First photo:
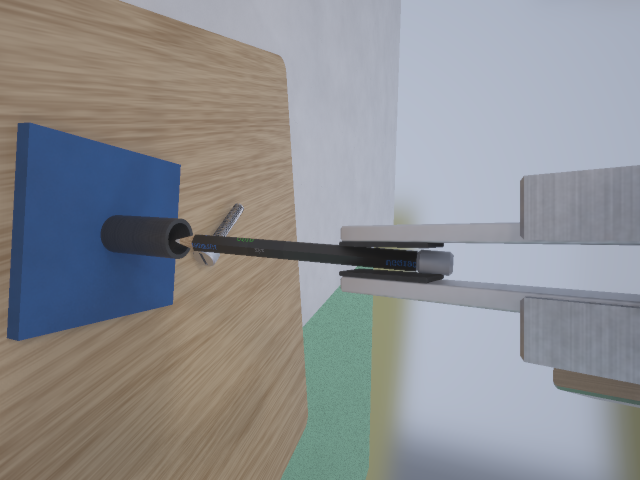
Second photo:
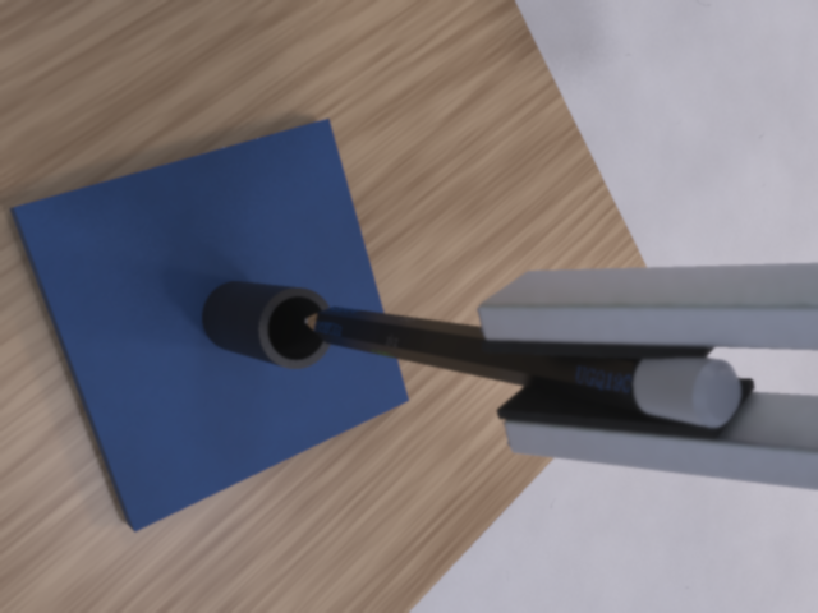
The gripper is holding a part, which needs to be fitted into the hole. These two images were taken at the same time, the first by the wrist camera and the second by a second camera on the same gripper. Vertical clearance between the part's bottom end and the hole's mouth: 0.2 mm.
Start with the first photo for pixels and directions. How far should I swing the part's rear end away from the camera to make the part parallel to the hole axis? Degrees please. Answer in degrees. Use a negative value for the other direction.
0

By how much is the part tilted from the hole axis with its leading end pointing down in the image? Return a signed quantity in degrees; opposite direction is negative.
0

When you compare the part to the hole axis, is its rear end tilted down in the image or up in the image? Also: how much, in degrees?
0 degrees
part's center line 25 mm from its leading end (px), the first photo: [226, 245]

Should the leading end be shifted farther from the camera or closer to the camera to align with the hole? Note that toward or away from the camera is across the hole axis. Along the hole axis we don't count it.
farther

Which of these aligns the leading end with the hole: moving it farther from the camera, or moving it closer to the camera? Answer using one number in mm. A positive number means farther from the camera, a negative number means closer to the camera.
2
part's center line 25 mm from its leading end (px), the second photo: [362, 330]
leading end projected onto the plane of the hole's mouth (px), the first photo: [175, 240]
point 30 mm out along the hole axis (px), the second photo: [365, 341]
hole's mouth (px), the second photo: [297, 328]
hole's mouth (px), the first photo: [179, 238]
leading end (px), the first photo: [175, 240]
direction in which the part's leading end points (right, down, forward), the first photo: [-0.93, -0.06, 0.36]
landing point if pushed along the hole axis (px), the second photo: [306, 320]
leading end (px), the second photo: [306, 320]
